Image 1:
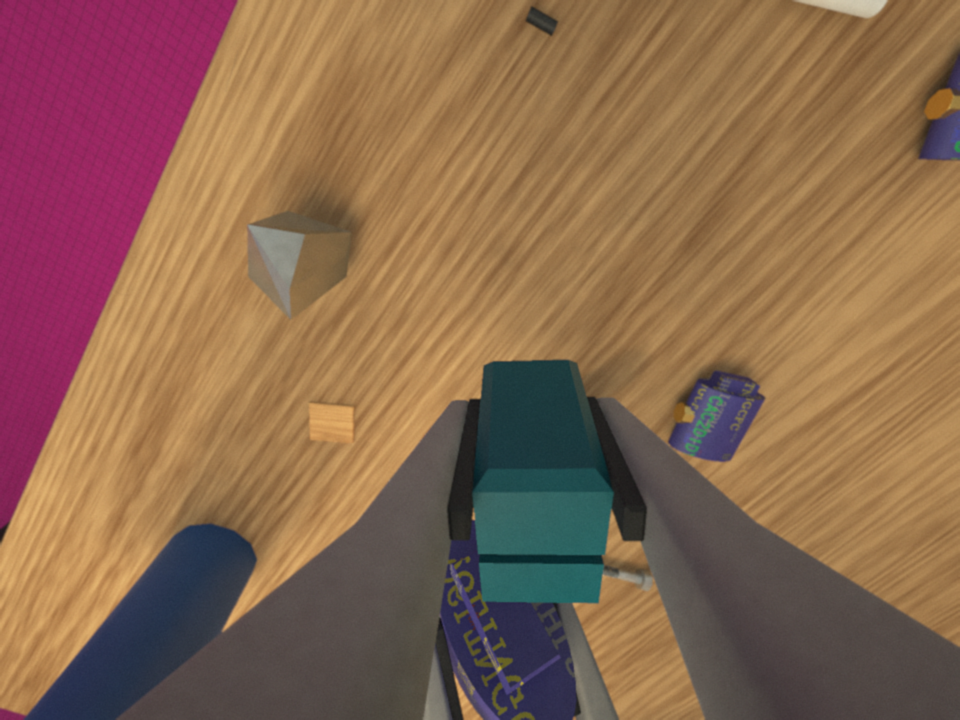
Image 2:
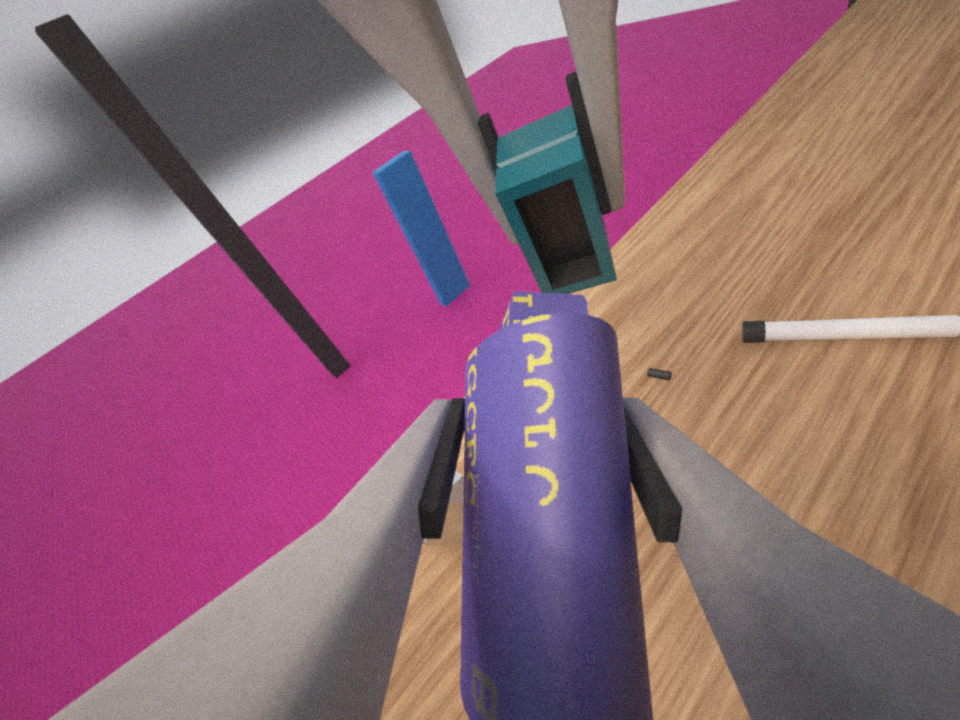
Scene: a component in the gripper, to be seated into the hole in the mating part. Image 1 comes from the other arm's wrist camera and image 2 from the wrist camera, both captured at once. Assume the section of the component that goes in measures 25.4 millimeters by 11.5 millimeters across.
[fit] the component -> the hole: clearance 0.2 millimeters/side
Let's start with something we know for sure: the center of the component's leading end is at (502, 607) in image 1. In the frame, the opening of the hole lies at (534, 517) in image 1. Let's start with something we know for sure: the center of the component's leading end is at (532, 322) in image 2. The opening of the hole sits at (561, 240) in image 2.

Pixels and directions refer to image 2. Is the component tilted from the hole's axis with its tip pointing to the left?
no

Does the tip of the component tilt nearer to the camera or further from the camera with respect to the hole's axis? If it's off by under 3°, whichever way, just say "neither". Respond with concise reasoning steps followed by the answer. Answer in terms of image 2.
If it were straight, the component would be seen about 47° from end-on
It's seen about 68° from end-on
Its back end leans 68 - 47 = 21° further from the camera, so its tip points nearer to the camera
Answer: nearer

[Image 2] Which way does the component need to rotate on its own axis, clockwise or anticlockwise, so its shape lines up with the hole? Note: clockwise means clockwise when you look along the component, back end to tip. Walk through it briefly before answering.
Across its tip, its midline runs from (502, 321) to (561, 324)
Matched to the hole, that would run from (504, 327) to (561, 317)
So it's rolled about 31° clockwise
Answer: anticlockwise

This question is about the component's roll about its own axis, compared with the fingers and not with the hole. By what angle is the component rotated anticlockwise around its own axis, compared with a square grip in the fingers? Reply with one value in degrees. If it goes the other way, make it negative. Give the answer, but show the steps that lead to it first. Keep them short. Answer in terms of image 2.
Across its tip, its midline runs from (502, 321) to (561, 324)
Square in the fingers, that would run from (501, 323) to (562, 322)
So it's rolled about 10° clockwise
Answer: -10
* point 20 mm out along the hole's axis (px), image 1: (533, 584)
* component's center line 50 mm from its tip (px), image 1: (488, 644)
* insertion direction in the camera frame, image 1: [-0.06, -0.87, -0.50]
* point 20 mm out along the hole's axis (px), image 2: (568, 307)
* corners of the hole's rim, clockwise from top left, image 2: (513, 200), (572, 177), (602, 275), (552, 289)
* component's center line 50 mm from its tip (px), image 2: (542, 639)
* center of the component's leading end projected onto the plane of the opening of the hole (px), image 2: (529, 241)
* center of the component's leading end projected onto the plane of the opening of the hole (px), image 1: (498, 529)
